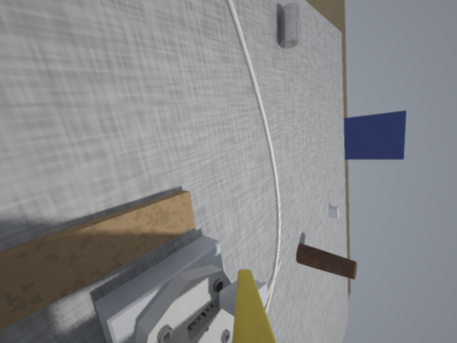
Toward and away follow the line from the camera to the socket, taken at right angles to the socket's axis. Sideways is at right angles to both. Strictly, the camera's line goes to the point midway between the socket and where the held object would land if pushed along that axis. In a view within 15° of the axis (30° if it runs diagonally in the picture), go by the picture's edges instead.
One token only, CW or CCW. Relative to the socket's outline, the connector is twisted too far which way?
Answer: CW
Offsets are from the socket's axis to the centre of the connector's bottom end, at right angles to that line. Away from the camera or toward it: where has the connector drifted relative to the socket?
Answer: Away from it
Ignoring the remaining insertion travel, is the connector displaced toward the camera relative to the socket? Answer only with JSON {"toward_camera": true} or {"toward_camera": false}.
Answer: {"toward_camera": false}
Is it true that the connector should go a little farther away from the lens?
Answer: No
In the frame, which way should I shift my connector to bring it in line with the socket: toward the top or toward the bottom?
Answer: bottom
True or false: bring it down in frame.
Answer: True
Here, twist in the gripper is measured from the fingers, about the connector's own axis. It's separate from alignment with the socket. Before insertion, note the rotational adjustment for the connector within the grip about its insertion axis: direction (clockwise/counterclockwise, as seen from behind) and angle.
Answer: Counterclockwise, 12.3°
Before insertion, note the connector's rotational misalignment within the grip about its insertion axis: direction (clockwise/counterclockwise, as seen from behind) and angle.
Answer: Clockwise, 12.3°
